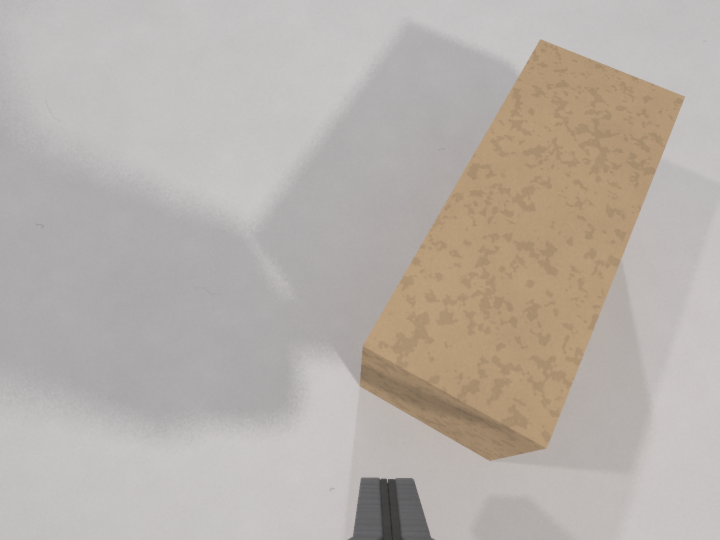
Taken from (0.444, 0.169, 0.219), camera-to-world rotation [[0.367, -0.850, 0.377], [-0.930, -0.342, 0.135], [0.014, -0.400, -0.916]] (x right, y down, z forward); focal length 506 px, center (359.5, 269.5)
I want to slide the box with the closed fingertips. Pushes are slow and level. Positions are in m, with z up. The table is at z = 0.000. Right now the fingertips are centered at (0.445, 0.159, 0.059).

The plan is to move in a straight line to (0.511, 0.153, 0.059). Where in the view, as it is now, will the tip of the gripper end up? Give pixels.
(469, 307)

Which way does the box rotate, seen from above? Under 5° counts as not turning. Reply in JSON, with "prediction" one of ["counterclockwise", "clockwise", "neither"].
{"prediction": "neither"}
